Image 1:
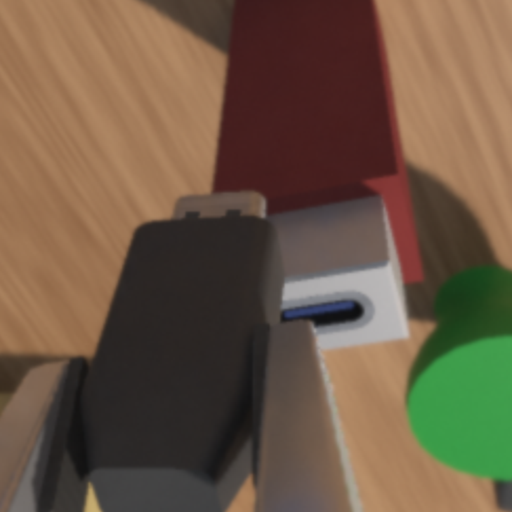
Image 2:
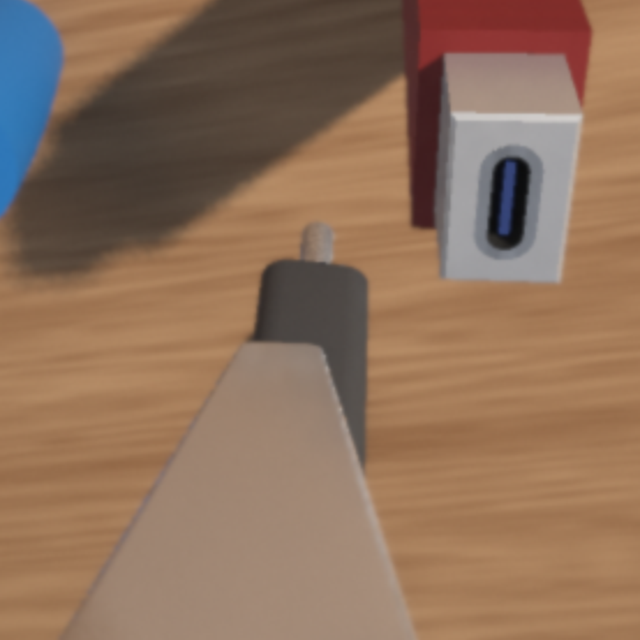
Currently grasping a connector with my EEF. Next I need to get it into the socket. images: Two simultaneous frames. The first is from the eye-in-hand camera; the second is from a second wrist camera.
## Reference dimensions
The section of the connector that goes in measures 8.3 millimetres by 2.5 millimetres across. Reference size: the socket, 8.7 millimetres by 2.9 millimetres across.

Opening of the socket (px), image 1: (318, 315)
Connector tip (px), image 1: (220, 202)
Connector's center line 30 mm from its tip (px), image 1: (160, 474)
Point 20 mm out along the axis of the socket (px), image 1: (323, 486)
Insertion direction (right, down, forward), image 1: [0.12, -0.51, 0.85]
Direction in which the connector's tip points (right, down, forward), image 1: [0.18, -0.52, 0.83]
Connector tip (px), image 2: (314, 260)
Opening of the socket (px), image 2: (508, 204)
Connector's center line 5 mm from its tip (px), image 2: (311, 301)
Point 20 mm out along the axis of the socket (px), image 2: (538, 377)
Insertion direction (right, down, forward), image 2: [0.09, -0.53, 0.84]
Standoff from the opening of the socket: 0 mm
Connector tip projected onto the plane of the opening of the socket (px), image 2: (314, 256)
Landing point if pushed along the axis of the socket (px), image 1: (220, 200)
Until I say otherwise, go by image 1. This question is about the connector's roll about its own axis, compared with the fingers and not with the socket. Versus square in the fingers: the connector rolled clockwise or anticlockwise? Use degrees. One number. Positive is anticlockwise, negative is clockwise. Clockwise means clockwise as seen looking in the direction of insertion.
-6
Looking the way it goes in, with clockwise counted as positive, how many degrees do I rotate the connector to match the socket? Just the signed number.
-6
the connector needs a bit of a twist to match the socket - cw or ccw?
ccw
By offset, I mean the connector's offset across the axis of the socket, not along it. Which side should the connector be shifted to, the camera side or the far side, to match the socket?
The far side, 13 mm.
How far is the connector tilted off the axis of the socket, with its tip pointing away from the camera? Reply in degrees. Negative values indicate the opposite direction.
-1
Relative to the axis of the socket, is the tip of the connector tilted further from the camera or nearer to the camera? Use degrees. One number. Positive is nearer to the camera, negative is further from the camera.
1
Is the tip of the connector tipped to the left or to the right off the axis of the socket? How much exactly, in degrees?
Right, 4°
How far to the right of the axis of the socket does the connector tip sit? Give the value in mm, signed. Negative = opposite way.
-9
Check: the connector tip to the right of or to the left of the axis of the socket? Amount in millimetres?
Left, 9 mm
